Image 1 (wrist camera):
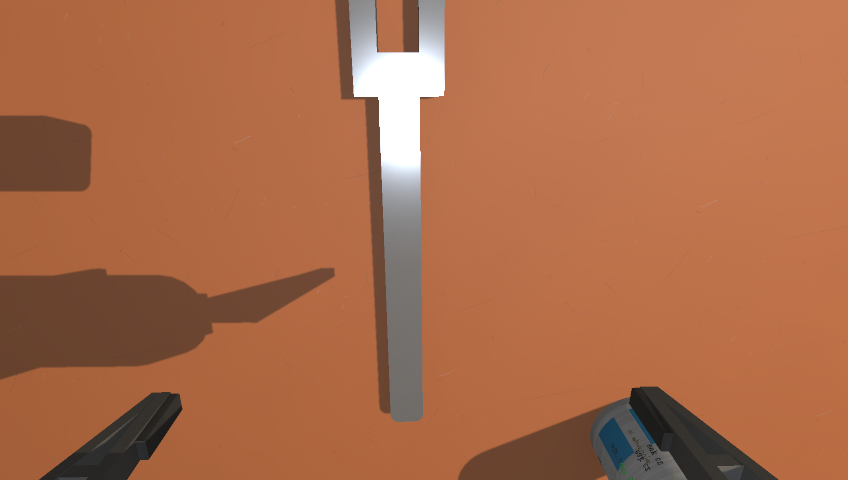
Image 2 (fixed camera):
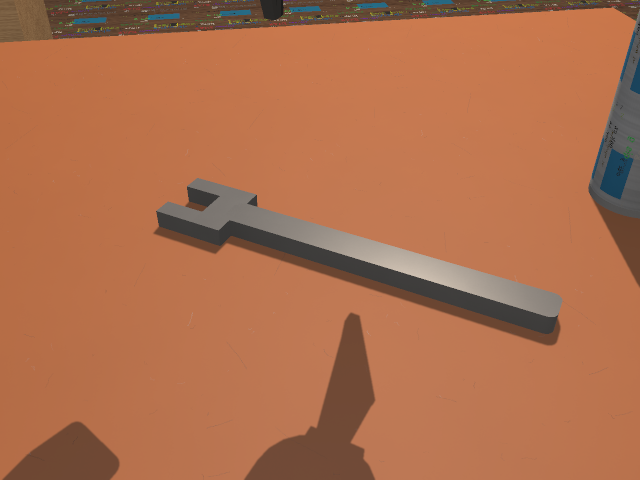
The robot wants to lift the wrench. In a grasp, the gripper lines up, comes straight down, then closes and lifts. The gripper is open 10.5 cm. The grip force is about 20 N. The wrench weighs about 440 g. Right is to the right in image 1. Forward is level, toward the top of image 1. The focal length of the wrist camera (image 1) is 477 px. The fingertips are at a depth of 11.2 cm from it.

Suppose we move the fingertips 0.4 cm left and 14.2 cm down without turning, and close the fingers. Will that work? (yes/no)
yes
